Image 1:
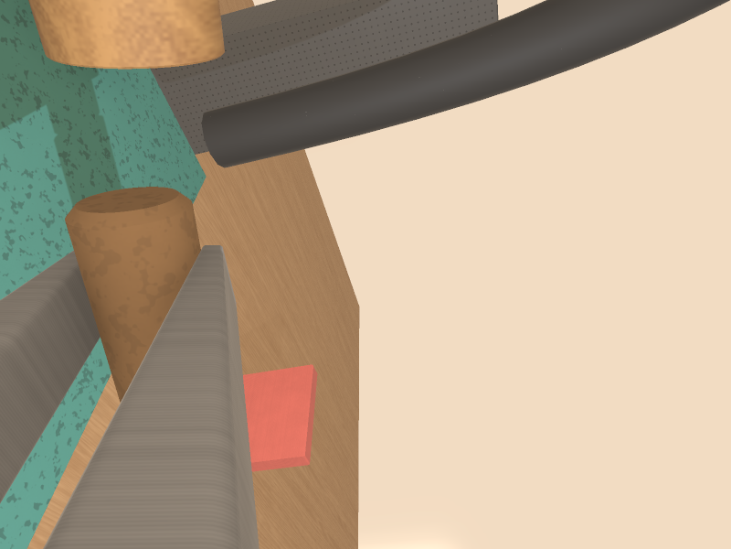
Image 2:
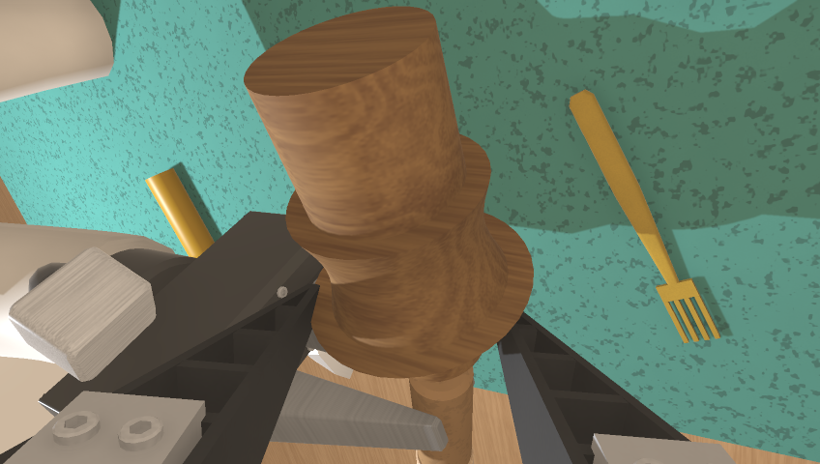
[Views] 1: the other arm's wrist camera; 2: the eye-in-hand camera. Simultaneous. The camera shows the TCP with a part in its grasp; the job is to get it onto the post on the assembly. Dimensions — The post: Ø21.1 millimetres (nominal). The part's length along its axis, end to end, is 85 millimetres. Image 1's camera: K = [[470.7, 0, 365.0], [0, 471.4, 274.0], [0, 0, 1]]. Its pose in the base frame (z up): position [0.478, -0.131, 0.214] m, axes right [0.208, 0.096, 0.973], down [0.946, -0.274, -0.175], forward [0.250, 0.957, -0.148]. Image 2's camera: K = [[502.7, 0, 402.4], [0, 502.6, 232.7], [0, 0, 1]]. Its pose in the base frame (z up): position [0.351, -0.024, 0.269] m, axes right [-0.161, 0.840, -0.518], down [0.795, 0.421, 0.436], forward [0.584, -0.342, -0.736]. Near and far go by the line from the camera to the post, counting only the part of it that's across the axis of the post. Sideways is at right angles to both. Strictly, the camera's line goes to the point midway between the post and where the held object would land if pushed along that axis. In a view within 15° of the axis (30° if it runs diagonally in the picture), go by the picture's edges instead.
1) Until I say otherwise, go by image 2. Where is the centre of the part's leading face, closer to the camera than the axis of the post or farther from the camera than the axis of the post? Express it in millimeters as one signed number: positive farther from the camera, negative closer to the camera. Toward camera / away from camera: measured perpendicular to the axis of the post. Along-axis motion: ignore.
-7

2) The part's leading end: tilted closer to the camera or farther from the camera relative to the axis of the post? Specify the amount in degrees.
Closer, 1°

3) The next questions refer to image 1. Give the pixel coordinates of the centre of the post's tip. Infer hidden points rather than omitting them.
x=128, y=198

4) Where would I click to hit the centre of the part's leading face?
x=140, y=52

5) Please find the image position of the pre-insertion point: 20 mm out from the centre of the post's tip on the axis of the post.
x=100, y=78

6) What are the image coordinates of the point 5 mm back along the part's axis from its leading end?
x=133, y=18

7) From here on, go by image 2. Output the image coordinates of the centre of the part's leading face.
x=438, y=340

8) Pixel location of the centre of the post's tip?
x=440, y=367

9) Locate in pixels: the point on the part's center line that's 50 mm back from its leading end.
x=390, y=201

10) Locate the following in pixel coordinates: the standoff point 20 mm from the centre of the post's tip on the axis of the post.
x=438, y=328

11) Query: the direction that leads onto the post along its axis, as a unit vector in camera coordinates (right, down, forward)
[0.08, 0.75, 0.66]

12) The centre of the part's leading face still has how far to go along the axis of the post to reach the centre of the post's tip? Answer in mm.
24 mm

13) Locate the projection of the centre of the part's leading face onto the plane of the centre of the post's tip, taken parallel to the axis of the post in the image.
x=440, y=386

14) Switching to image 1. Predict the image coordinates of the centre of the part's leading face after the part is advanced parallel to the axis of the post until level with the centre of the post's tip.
x=169, y=193
